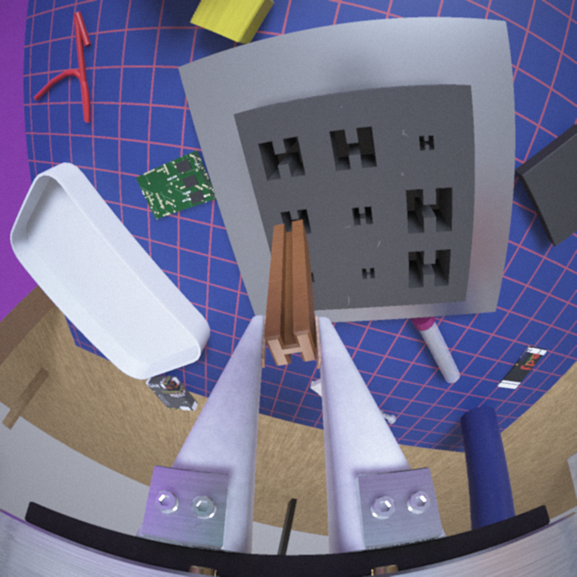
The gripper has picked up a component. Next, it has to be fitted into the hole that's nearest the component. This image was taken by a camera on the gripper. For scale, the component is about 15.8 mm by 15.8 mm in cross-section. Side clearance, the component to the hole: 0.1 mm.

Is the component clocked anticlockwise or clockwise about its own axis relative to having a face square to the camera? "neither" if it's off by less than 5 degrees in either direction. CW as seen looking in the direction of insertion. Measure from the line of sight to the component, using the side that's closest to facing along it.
anticlockwise

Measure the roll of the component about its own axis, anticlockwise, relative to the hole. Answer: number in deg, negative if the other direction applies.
2

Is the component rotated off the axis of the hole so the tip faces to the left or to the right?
left

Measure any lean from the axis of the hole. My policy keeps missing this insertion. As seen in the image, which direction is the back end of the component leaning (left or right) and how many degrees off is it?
Right, 10 degrees

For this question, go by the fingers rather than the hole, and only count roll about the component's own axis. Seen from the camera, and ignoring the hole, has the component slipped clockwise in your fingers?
No

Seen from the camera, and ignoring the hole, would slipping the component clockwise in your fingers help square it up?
Yes
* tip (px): (291, 234)
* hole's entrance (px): (296, 222)
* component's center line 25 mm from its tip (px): (291, 258)
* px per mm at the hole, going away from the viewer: 1.5
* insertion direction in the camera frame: [0.18, -0.58, 0.79]
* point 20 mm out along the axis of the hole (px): (290, 237)
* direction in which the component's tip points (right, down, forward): [0.00, -0.61, 0.79]
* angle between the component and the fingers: 0 degrees
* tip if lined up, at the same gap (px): (291, 234)
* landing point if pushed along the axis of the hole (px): (296, 222)
